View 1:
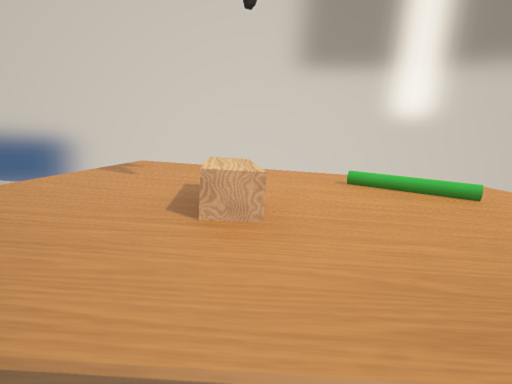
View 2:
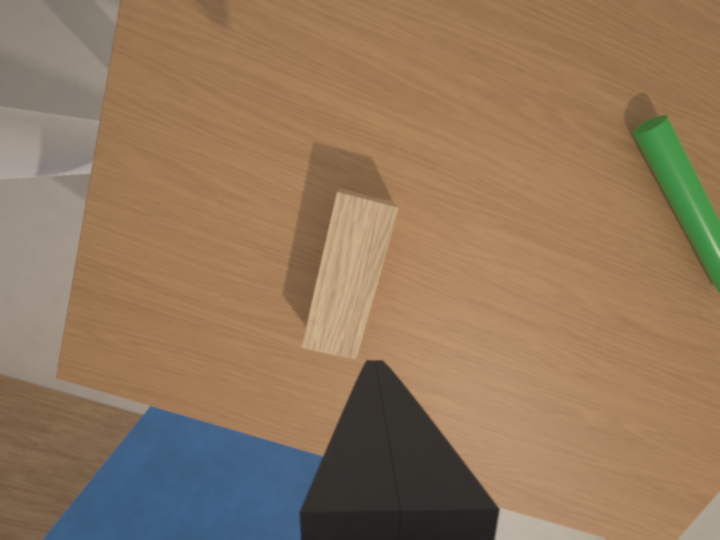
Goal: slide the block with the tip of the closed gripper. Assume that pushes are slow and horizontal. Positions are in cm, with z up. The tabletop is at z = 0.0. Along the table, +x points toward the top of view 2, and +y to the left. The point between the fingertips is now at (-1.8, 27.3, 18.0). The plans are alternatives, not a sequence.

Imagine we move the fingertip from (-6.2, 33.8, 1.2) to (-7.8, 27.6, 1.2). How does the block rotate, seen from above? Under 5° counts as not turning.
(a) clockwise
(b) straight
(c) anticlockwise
c

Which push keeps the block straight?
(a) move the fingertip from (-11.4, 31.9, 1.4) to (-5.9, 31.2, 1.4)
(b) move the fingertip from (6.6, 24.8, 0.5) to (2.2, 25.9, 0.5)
(b)

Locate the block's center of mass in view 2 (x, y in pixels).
(347, 274)

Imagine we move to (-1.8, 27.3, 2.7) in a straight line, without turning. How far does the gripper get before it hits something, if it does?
About 14.3 cm

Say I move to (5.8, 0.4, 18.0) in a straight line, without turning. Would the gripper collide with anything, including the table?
No.

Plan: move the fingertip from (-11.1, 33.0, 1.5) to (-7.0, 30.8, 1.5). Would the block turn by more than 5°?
No
